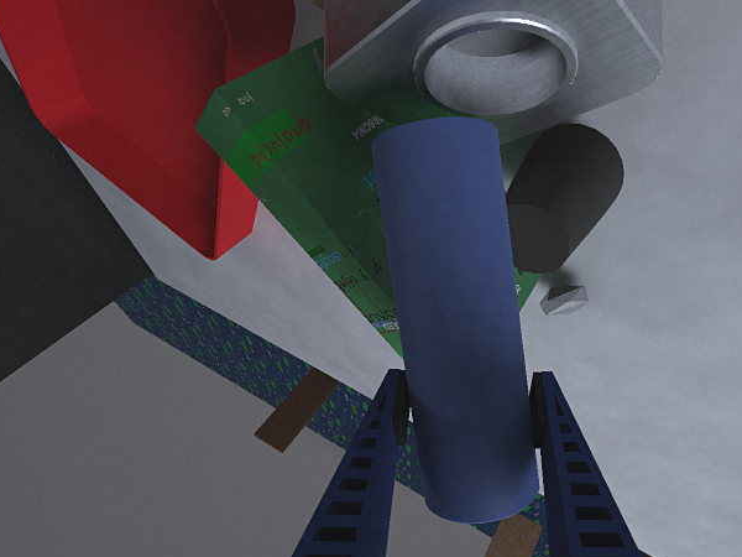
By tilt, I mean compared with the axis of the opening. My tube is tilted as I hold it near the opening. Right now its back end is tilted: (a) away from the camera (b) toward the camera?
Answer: a
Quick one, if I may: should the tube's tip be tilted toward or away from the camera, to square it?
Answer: Away
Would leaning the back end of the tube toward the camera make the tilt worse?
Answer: No
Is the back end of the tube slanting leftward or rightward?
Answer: It slants rightward.
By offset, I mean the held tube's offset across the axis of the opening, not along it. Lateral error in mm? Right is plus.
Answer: -16.8 mm
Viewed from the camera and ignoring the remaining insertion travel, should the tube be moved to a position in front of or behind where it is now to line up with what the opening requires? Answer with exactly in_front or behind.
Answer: in_front
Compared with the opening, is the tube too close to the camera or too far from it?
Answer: Too far
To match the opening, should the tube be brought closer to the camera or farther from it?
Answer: Closer
